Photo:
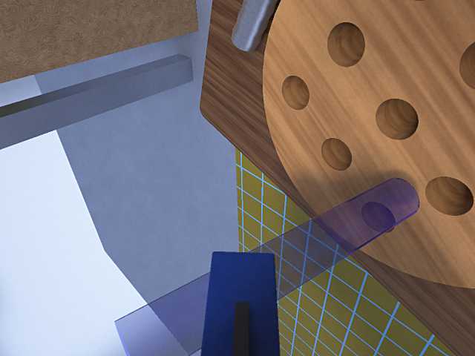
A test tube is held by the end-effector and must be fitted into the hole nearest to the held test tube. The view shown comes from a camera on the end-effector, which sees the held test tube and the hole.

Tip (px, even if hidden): (400, 196)
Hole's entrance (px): (448, 196)
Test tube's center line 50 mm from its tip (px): (307, 249)
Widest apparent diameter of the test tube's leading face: 39 px
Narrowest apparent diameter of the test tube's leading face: 30 px
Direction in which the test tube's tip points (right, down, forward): [0.82, -0.32, 0.47]
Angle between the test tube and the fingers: 54°
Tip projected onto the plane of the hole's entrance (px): (416, 181)
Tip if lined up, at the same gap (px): (433, 213)

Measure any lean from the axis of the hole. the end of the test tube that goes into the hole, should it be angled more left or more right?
left

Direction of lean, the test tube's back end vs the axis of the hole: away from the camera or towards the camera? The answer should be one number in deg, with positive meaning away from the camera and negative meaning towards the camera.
-1

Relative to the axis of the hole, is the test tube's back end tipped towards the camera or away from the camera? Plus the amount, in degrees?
Towards, 1°

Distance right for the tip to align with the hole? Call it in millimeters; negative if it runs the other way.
12.2

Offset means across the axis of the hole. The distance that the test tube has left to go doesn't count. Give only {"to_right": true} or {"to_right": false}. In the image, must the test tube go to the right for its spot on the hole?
{"to_right": true}

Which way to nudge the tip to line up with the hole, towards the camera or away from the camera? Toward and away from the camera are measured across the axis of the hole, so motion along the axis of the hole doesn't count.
Towards

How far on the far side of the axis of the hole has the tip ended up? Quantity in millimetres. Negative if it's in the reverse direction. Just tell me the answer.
3.2
